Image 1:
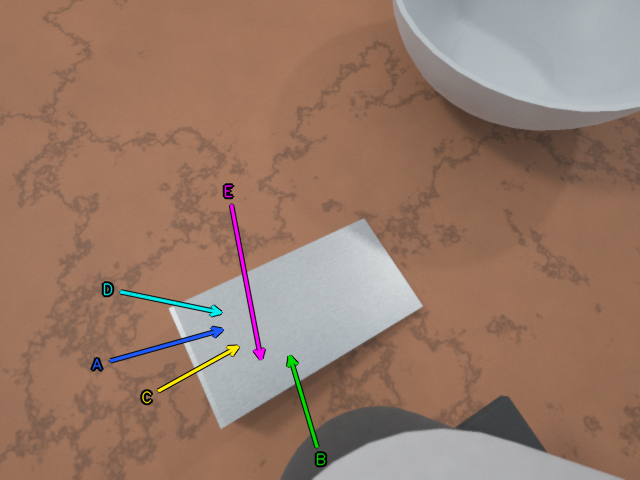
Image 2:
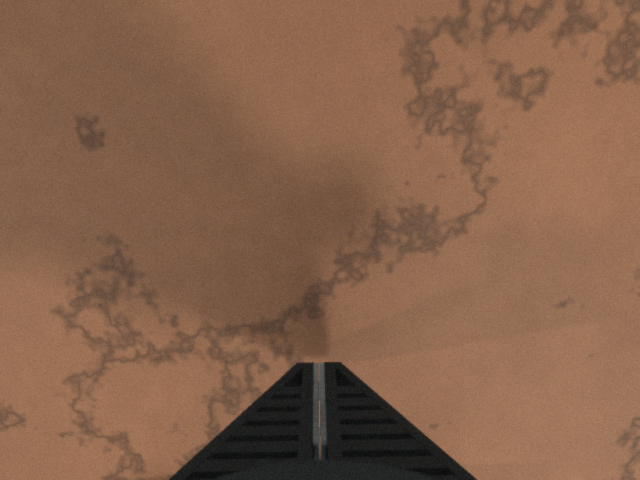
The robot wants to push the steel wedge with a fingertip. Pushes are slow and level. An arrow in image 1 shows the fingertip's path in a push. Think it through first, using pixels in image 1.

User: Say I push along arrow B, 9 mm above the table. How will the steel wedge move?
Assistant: Center of mass: (279, 322)
Path: (316, 446) to (290, 357)
The line of the push goes through the center of mass.
That leaves almost no lever to turn it.
Answer: It slides along with almost no turn.
